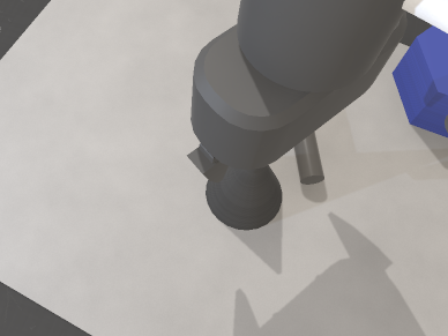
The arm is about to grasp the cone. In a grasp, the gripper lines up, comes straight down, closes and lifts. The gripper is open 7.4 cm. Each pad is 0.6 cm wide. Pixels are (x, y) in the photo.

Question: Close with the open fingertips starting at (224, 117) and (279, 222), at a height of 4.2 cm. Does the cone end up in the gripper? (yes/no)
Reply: yes
